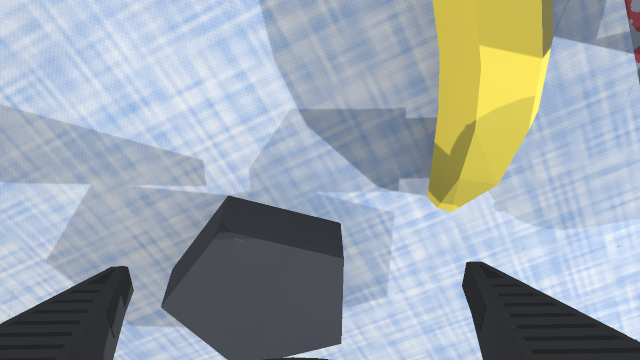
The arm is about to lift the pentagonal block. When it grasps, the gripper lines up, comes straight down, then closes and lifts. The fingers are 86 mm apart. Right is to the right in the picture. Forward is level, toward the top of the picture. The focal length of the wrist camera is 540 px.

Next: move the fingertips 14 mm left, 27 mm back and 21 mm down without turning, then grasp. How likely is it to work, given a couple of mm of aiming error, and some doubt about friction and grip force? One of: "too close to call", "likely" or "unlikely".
likely

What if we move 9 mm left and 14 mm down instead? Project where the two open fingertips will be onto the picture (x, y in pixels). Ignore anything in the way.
(110, 245) and (418, 241)

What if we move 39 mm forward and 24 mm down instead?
(128, 100) and (462, 98)

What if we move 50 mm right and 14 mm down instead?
(325, 240) and (627, 236)

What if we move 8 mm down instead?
(139, 257) and (456, 252)
